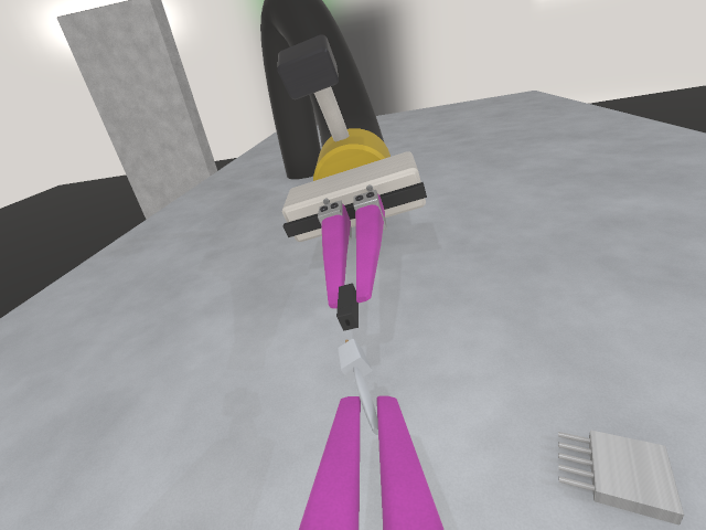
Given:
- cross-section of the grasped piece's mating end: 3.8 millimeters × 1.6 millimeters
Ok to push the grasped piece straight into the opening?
No. Tilt the grasped piece's rear end 13° to the left and 5° further from the camera, pivoting on its tip. Turn it 12° clockwise, as seen from its rear end. Shift the grasped piece 1.0 mm further from the camera. Then guide it straight in.
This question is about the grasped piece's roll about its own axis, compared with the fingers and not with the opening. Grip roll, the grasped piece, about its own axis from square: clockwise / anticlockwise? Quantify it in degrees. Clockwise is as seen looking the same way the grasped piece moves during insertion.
Can't tell exactly from this view: probably between 6° clockwise and 38° anticlockwise. A closer look or another angle would help.
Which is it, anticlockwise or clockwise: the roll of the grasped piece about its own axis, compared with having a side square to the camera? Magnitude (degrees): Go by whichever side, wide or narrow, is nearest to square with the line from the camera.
Hard to tell from this view: probably between 11° clockwise and 34° anticlockwise. I'd look again from closer, or from another side.
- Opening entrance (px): (347, 322)
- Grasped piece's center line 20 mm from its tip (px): (358, 373)
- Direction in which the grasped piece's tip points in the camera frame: [-0.22, -0.48, 0.85]
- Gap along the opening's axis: 13.8 mm
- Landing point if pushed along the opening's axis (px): (348, 321)
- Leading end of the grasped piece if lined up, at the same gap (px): (346, 343)
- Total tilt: 14°
